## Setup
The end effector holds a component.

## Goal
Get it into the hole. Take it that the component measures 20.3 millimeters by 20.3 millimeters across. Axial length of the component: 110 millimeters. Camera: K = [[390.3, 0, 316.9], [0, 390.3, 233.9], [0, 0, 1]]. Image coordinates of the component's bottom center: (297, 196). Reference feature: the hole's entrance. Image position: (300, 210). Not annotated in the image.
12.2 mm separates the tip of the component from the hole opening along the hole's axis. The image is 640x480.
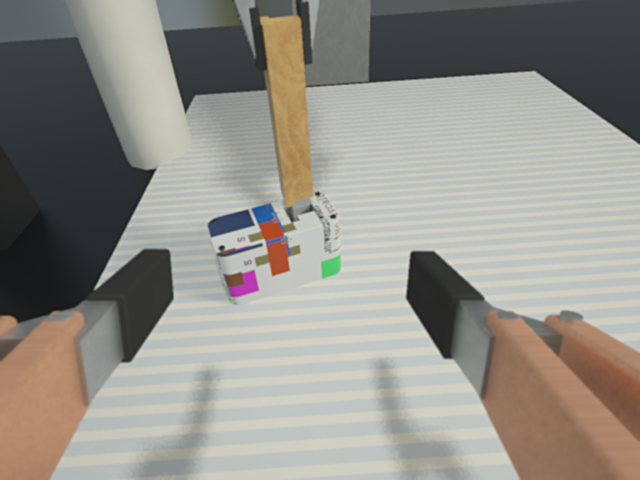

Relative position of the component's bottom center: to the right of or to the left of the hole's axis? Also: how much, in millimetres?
Left, 1 mm
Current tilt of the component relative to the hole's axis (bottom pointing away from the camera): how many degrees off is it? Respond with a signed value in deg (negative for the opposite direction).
0
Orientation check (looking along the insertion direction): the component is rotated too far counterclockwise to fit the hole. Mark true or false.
False
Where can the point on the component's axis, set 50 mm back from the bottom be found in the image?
(290, 128)
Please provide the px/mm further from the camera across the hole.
0.8
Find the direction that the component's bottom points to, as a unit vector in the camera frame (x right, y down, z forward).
[0.05, 0.76, 0.65]
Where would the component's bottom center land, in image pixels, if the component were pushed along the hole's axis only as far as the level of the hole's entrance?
(299, 210)
